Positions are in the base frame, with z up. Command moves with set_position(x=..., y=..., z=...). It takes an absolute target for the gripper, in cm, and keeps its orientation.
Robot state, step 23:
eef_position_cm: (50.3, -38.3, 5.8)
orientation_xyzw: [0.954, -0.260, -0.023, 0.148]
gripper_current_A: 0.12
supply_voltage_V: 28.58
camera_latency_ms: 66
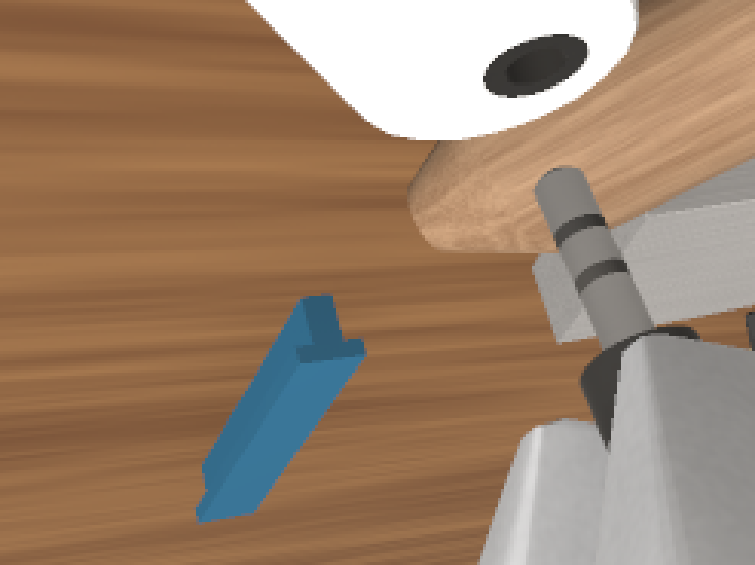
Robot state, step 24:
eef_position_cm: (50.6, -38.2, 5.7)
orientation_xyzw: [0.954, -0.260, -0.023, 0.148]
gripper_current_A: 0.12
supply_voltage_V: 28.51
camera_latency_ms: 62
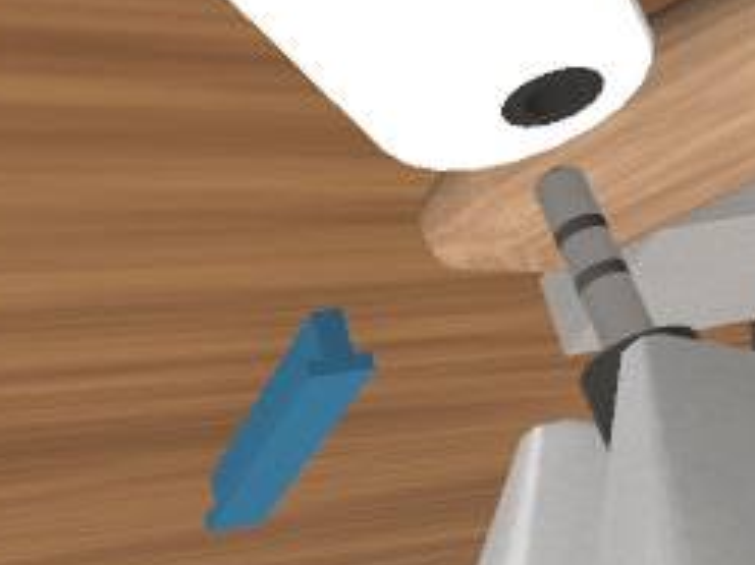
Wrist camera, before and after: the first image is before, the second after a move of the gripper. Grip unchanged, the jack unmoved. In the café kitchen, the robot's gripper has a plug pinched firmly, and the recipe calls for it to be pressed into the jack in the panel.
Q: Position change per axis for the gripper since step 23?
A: (0.3, 0.1, -0.1)
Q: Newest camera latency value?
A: 62 ms
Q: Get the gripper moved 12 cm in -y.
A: set_position(x=50.6, y=-50.2, z=5.7)
